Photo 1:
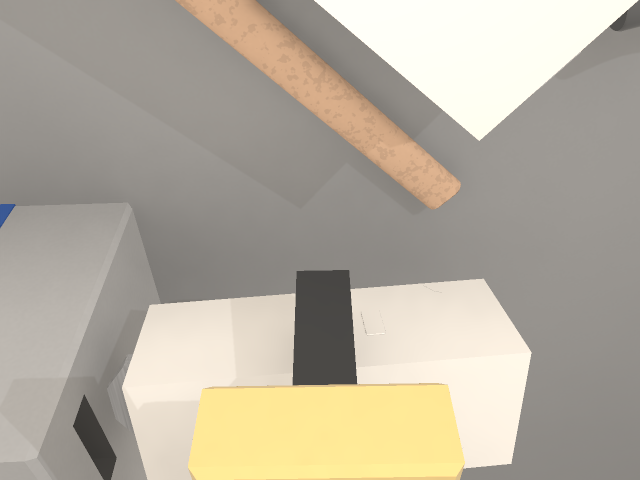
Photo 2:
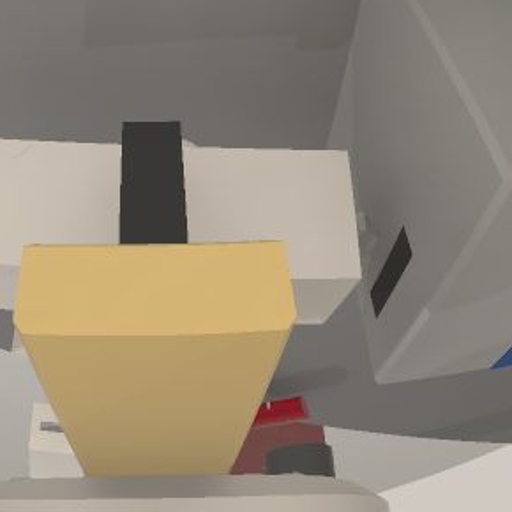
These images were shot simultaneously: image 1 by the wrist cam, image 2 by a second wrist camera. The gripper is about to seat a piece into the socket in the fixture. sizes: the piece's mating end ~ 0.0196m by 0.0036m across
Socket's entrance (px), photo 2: x=389, y=275
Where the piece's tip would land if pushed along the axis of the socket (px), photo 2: x=378, y=242
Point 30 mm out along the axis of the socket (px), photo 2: x=226, y=284
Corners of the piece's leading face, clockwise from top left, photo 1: x=108, y=383, x=117, y=413, x=115, y=419, x=106, y=388
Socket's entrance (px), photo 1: x=96, y=443

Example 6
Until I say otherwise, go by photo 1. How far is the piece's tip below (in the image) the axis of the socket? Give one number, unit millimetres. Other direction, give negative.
-7.5

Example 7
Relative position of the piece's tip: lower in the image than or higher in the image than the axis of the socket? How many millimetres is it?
Higher, 7.5 mm
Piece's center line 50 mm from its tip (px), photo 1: x=365, y=379
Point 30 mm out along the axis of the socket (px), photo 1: x=258, y=437

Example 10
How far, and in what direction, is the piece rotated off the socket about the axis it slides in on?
12 degrees clockwise

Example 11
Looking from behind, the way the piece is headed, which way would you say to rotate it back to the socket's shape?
Counterclockwise.
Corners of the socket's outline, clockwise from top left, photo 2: x=403, y=224, x=412, y=255, x=376, y=319, x=369, y=292

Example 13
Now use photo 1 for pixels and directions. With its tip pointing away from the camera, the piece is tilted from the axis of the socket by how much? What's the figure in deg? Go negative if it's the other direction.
-2
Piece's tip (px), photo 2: x=373, y=242

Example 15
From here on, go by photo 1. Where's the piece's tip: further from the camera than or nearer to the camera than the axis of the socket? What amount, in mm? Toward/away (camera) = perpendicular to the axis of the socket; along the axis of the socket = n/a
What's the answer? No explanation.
Further, 3.5 mm
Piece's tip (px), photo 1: x=112, y=401
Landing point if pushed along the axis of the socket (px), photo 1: x=107, y=401
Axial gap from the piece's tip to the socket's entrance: 1.0 mm

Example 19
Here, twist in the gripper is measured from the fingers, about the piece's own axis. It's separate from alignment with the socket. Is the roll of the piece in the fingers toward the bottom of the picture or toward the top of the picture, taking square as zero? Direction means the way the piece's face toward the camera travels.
Up
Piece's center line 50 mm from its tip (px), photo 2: x=109, y=237

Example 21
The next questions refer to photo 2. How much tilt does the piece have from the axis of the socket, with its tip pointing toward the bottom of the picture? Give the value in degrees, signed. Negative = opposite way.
3

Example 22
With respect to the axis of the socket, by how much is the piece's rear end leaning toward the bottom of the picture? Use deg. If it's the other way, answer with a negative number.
-3
